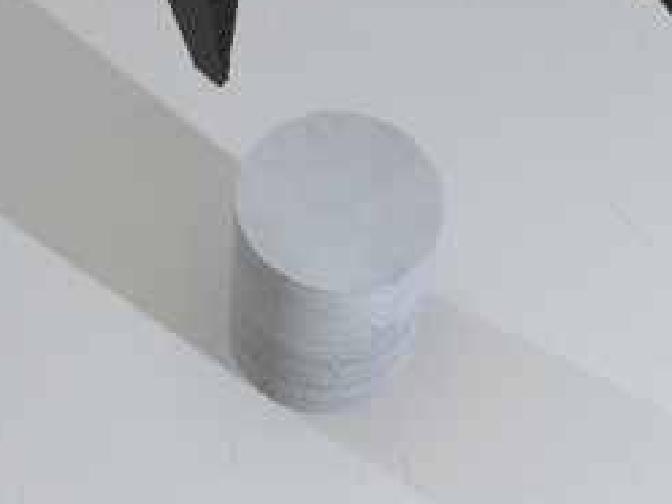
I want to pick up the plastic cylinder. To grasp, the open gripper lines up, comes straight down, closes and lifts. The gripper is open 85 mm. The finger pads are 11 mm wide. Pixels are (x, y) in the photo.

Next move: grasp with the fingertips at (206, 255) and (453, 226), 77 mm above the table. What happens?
It's held firmly, and lifts cleanly.
